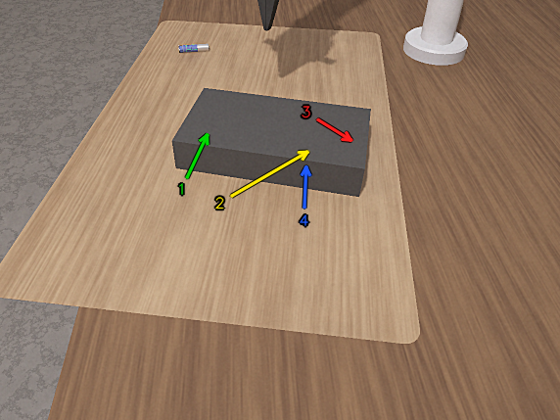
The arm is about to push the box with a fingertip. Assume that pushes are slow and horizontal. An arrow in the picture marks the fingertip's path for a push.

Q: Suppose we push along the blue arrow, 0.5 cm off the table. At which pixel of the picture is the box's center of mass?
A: [275, 138]

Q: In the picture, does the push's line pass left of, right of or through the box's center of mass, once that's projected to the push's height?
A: Right of it

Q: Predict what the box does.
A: It slides, and turns counterclockwise by about 10° (seen from above).
